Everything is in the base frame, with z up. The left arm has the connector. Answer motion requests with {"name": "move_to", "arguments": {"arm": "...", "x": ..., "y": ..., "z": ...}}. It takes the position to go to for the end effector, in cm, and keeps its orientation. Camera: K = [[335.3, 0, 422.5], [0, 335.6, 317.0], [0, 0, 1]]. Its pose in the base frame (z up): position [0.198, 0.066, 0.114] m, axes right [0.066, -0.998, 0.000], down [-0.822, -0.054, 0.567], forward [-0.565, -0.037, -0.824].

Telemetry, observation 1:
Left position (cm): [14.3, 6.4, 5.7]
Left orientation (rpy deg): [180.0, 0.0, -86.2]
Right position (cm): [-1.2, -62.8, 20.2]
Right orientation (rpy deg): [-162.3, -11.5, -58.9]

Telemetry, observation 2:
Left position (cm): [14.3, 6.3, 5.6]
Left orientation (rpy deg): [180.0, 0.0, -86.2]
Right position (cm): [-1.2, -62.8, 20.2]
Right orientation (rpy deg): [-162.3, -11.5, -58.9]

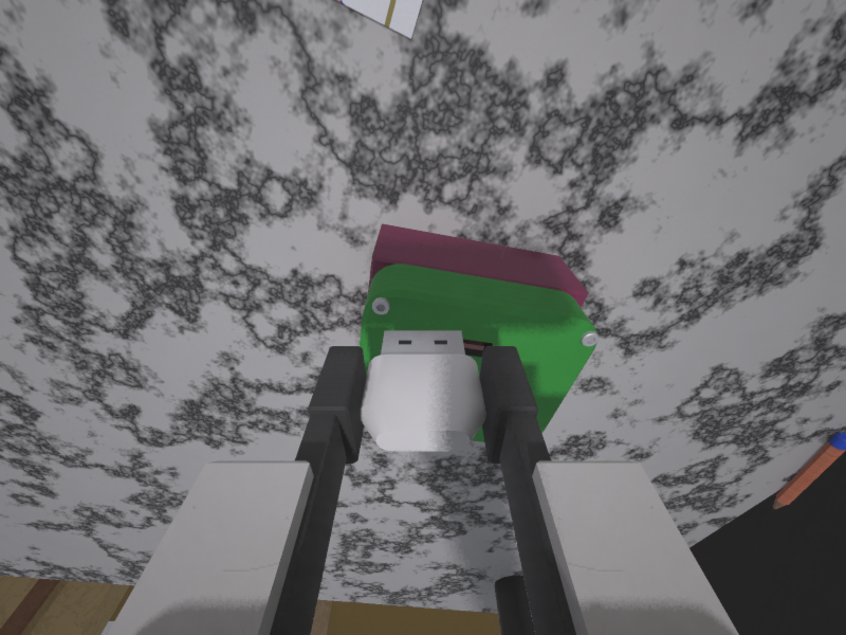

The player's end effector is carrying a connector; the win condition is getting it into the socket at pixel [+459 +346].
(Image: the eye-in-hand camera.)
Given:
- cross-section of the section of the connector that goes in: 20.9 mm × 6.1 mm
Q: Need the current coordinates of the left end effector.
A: [14.3, 6.3, 5.6]

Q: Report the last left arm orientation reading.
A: [180.0, 0.0, -86.2]

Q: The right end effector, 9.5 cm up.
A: {"name": "move_to", "arguments": {"arm": "right", "x": -1.2, "y": -62.8, "z": 29.7}}
